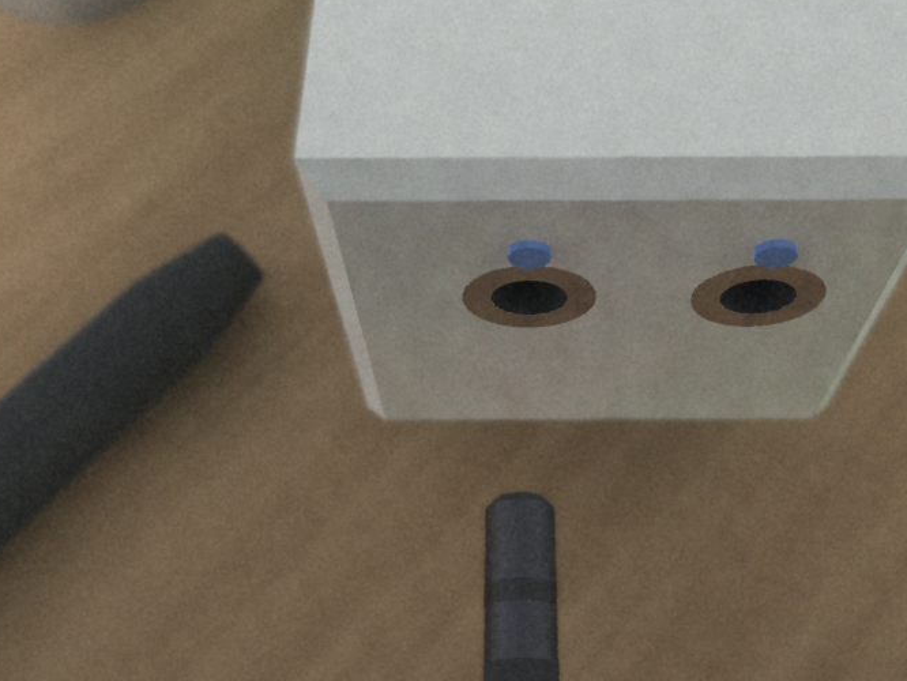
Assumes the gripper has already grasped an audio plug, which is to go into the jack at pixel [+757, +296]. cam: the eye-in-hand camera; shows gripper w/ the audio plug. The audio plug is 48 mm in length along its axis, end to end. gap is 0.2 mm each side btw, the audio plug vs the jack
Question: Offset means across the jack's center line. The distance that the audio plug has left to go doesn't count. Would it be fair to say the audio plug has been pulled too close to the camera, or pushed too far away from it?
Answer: pushed
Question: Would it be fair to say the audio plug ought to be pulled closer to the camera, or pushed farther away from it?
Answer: pulled
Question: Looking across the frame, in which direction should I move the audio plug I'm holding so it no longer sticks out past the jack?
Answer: To the right.
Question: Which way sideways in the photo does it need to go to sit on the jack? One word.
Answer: right
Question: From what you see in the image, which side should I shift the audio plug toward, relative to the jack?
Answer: The right
